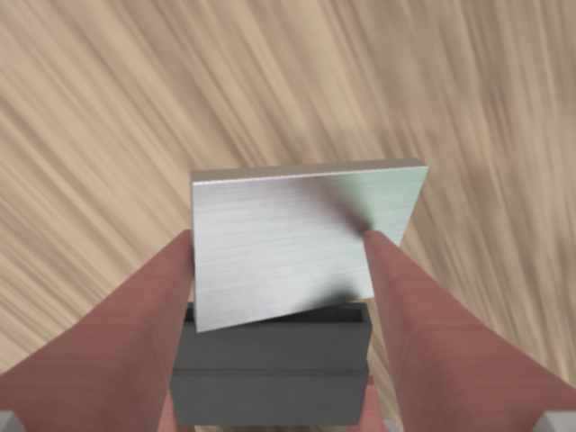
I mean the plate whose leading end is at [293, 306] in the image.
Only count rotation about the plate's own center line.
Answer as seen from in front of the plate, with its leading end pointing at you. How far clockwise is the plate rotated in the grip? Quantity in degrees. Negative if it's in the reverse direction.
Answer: 19.3
